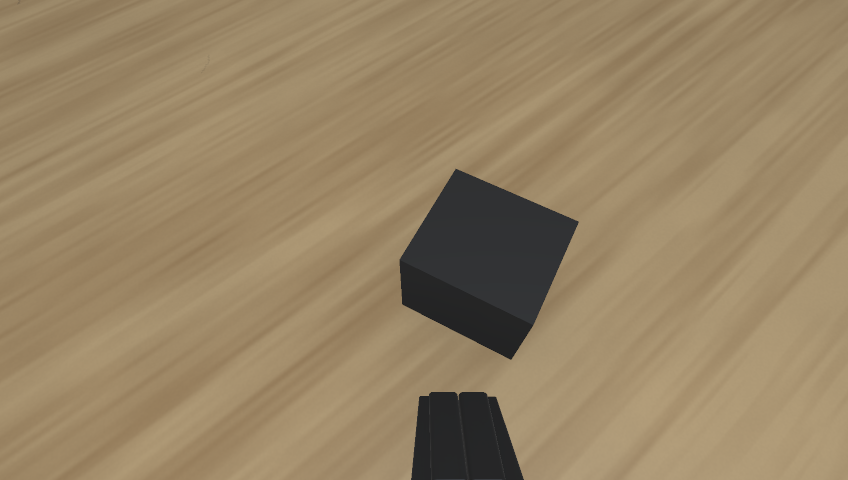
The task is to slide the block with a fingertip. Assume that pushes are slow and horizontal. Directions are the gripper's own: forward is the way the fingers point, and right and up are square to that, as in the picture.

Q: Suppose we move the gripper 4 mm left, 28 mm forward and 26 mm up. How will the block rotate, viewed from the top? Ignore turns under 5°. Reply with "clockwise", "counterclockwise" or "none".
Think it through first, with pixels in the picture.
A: The push goes from [456, 425] to [438, 283].
In the picture, it goes mostly up.
The center of mass is at [484, 266].
The push's line passes left of the center of mass.
Pushing up, left of the center of mass, turns it clockwise.
Answer: clockwise

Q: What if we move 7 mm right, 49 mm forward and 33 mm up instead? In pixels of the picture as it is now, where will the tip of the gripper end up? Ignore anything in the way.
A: [469, 239]
